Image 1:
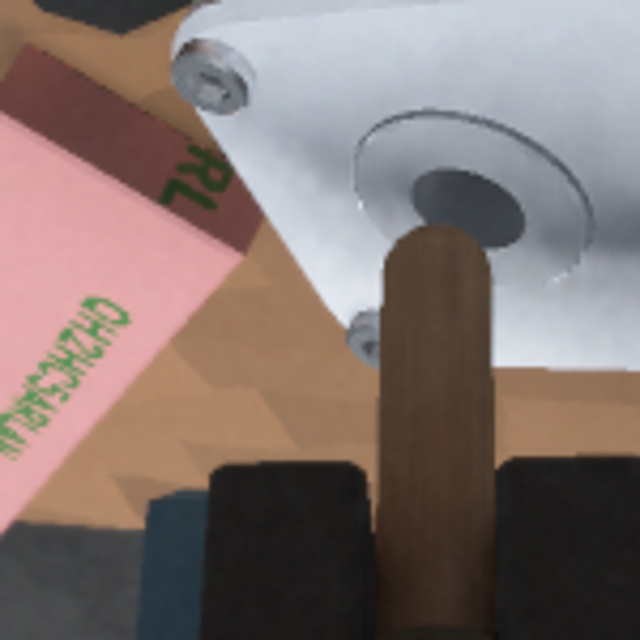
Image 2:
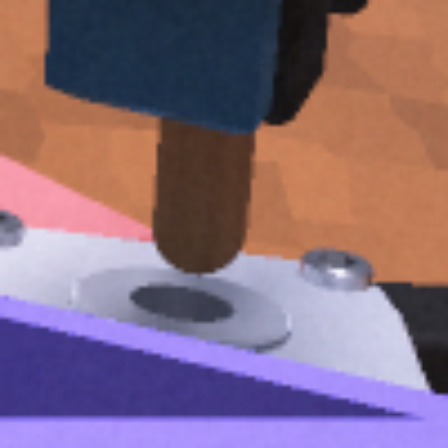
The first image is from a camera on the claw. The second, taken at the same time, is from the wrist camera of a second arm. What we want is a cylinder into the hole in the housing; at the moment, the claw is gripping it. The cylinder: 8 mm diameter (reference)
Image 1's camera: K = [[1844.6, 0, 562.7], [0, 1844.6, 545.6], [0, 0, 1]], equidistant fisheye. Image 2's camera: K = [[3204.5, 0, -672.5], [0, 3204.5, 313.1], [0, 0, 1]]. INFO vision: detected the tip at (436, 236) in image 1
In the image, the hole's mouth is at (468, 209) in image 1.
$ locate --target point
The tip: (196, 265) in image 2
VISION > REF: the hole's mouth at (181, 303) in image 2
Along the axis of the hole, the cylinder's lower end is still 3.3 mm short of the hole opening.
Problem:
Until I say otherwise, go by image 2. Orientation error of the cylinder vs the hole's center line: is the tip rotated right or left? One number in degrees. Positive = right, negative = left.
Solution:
+4.4
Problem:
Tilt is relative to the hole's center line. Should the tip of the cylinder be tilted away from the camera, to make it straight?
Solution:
No
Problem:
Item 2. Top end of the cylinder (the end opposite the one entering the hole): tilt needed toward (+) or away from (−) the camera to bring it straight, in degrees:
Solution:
-18.1°
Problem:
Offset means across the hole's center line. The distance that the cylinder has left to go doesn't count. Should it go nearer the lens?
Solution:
Yes
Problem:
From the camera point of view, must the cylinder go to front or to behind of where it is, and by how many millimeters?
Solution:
To front, 1.2 mm
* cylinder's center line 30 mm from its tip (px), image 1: (436, 603)
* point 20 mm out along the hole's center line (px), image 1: (376, 427)
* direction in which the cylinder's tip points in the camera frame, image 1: [-0.03, -0.88, 0.48]
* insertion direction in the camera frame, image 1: [0.29, -0.84, 0.46]
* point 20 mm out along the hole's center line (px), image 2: (221, 83)
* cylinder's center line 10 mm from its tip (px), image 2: (204, 170)
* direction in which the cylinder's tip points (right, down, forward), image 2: [0.10, 0.80, 0.60]
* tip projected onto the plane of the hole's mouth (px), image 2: (190, 300)
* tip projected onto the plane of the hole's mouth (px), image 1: (451, 202)
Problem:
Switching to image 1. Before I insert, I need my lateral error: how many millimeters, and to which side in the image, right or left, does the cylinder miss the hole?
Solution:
1.3 mm, left
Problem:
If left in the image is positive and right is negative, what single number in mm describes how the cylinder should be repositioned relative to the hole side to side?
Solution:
-1.3 mm
